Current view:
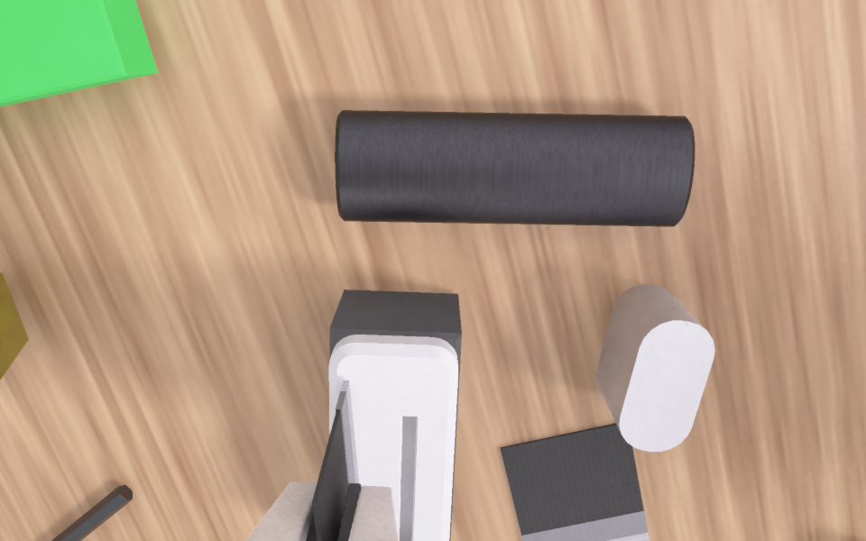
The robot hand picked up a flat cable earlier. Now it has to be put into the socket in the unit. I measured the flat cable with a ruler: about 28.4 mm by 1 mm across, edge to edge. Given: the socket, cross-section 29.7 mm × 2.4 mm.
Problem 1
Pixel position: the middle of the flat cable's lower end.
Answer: (353, 453)
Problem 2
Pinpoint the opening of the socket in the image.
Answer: (406, 490)
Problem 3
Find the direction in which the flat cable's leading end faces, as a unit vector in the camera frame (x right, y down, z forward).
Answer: [0.00, -0.30, 0.95]
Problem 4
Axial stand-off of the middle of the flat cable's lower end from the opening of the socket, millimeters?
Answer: 1 mm
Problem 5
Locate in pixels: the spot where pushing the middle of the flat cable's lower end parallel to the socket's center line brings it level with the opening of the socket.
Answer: (353, 451)
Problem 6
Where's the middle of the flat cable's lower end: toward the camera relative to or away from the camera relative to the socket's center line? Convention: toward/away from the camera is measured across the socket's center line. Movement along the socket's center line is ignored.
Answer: toward
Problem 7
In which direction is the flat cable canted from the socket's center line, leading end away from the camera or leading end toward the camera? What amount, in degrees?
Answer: 0 degrees
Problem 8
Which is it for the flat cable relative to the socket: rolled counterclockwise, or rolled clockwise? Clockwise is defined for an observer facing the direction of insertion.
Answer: counterclockwise
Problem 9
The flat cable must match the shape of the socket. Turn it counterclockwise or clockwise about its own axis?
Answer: clockwise
